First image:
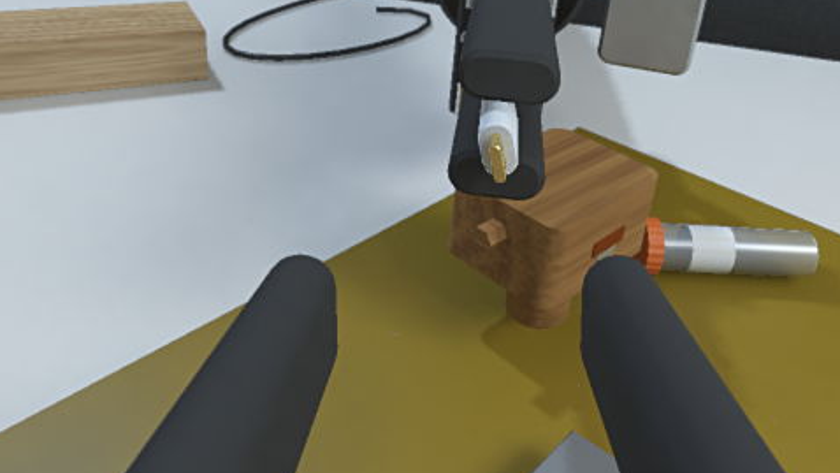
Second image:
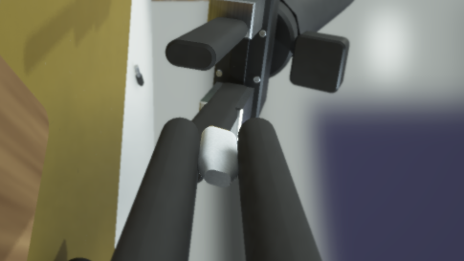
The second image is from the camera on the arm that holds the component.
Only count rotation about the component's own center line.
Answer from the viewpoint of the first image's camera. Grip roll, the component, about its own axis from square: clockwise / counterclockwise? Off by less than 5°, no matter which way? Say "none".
counterclockwise
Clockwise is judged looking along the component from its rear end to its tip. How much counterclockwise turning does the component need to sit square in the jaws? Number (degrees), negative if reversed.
17
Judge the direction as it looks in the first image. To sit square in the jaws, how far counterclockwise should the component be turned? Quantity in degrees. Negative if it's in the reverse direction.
-17
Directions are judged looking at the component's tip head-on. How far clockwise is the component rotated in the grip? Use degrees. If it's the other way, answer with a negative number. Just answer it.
-17
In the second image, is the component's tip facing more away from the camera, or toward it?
away
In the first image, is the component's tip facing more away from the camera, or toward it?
toward
